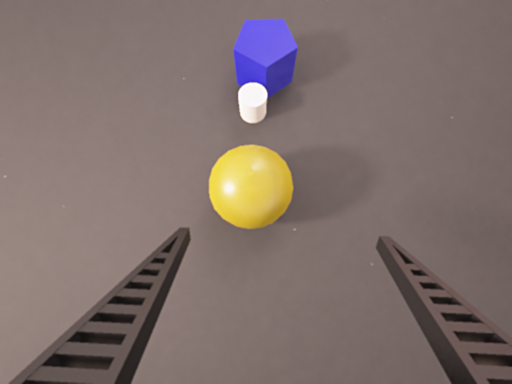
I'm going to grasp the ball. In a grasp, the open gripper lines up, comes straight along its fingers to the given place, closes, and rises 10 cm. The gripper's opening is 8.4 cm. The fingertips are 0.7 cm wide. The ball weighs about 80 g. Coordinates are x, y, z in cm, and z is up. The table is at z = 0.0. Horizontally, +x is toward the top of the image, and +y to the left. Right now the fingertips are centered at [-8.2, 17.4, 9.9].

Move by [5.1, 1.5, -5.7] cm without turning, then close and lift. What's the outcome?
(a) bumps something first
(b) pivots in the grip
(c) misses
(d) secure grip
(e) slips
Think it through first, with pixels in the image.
Open fingertips: [196, 173] and [310, 177]
Their height above the table: 4.2 cm
Way in: clear.
The fingers overlap it by 2.7 cm from their tips.
Width at the pads: 6.0 cm
Once gripped, the pads press on it about 15° from head-on.
Weight: about 80 g
Center of mass: [251, 186]
The pads can hold that.
Answer: d
